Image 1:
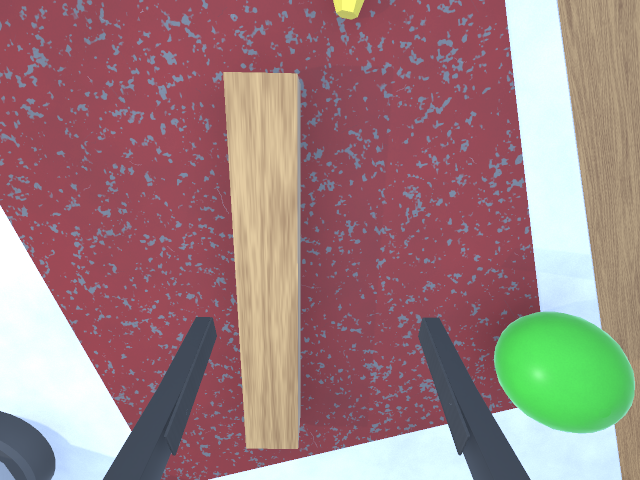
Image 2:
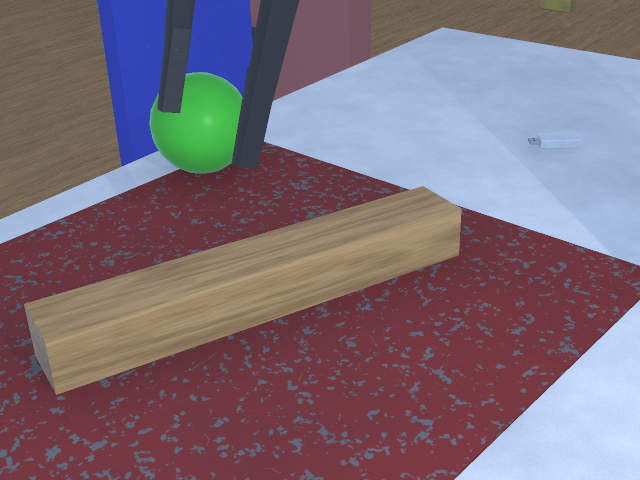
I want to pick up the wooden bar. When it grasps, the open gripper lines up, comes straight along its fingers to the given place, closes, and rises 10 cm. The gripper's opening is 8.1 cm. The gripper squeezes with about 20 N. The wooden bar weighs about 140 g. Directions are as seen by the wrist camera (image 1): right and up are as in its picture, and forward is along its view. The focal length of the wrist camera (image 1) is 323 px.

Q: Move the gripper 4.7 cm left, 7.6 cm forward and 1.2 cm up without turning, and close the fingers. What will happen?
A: It's held firmly, and lifts cleanly.

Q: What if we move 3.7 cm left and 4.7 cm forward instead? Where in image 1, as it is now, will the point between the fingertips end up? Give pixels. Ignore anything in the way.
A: (249, 303)

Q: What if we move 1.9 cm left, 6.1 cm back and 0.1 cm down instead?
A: (223, 410)
